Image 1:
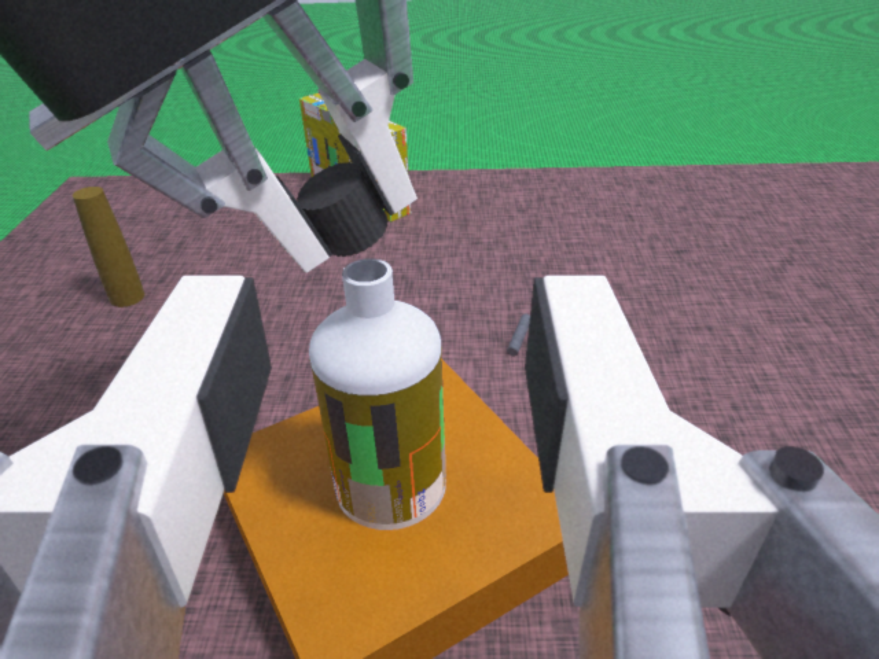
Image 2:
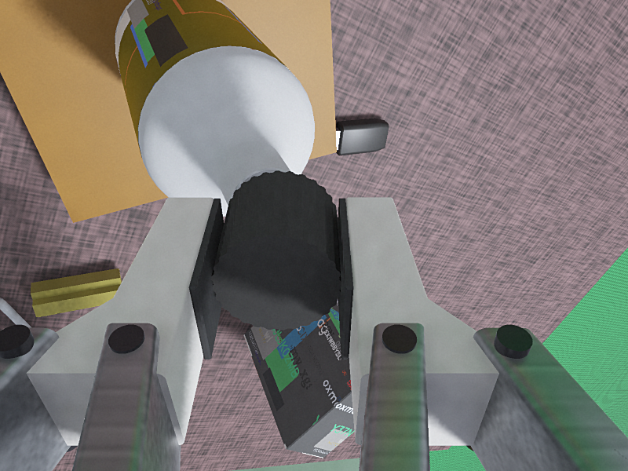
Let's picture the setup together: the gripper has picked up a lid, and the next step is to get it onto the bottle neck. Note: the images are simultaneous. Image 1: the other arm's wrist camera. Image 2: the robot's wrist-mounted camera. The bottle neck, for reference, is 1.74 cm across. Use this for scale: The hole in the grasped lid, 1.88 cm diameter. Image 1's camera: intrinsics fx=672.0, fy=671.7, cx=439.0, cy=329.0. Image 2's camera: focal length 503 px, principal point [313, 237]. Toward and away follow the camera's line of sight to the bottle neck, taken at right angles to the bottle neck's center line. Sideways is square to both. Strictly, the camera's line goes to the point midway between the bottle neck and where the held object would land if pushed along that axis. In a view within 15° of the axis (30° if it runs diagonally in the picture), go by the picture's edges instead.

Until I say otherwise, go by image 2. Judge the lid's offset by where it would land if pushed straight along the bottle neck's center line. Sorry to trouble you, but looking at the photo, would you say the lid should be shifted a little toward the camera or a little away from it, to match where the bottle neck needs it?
away

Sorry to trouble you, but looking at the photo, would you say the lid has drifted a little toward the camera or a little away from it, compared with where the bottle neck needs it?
toward

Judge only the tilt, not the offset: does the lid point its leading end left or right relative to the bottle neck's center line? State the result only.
Right

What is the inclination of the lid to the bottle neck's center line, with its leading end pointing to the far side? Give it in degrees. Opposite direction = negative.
9

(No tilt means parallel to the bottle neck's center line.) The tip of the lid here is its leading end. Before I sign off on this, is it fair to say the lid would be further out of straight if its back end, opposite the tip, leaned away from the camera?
No
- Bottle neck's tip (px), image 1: [366, 271]
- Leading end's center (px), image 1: [357, 232]
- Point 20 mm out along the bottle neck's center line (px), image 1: [361, 220]
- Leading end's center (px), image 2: [282, 218]
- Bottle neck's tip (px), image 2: [266, 201]
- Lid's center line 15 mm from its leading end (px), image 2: [278, 265]
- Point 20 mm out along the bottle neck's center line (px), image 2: [295, 252]
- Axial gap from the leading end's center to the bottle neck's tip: 13.3 mm
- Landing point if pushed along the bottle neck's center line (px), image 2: [263, 186]
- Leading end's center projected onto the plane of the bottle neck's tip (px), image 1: [361, 265]

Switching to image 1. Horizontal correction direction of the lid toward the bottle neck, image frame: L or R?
R

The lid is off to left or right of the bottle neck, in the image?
Left
